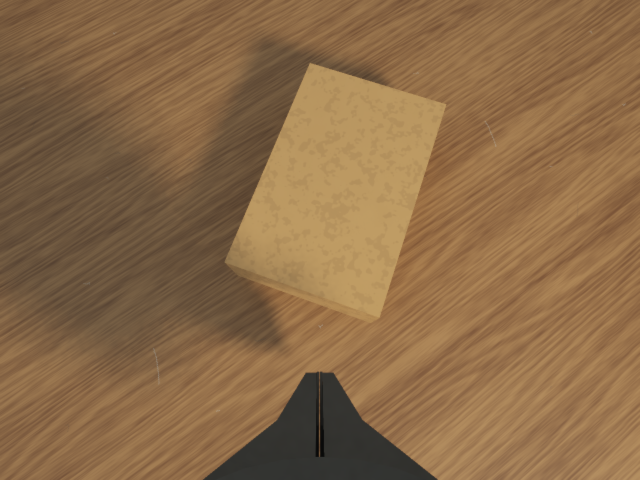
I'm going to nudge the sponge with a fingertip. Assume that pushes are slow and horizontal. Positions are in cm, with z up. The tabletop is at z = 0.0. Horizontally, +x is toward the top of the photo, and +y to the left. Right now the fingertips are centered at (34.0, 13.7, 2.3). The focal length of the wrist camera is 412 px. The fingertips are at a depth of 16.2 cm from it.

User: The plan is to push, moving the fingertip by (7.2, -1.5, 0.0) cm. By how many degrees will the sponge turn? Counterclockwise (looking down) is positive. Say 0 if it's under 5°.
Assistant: 11

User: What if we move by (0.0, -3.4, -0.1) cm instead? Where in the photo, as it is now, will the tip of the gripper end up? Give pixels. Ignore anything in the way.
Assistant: (405, 388)

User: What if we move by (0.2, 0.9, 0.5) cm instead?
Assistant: (296, 384)
